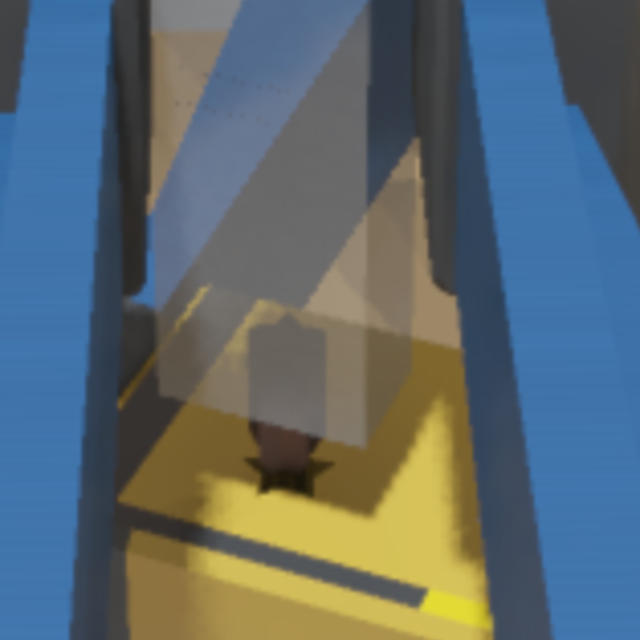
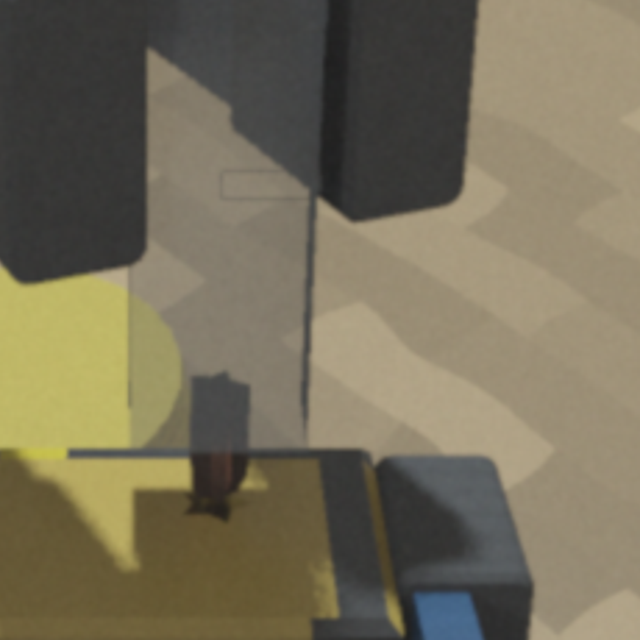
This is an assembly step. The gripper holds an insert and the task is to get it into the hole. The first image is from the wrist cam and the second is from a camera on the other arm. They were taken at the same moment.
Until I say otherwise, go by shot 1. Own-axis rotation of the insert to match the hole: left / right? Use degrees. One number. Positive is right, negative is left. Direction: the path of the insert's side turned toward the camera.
0
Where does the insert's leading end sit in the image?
[286, 458]
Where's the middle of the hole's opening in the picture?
[288, 471]
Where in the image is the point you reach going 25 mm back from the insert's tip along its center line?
[283, 49]
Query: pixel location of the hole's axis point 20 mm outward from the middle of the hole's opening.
[285, 151]
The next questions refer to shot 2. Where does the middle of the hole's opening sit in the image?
[214, 502]
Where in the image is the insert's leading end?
[215, 492]
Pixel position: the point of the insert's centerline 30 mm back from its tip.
[222, 50]
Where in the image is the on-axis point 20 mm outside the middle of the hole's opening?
[218, 222]
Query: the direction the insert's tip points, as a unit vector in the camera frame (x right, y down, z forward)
[0.00, 0.86, 0.51]
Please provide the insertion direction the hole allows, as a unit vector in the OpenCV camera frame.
[0.00, 0.86, 0.51]
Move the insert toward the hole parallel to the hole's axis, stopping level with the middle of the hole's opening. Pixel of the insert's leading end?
[215, 502]
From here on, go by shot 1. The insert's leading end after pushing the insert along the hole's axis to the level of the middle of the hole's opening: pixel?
[286, 470]
